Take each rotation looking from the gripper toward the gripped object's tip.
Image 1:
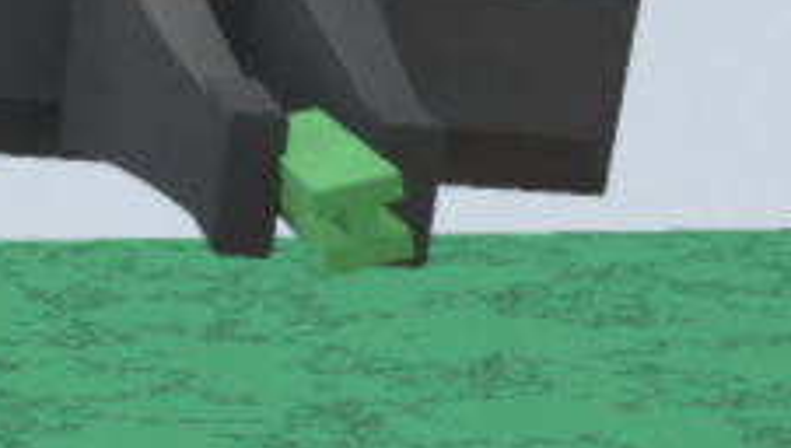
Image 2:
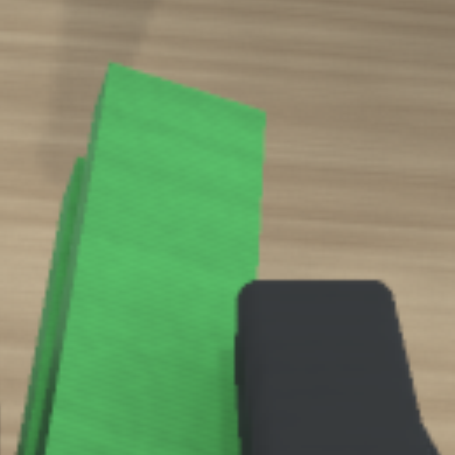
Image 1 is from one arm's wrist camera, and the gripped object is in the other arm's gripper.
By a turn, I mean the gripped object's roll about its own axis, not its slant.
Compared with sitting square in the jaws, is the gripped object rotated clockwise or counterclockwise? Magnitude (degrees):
Clockwise, 17°
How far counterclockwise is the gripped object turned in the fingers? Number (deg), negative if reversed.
-17
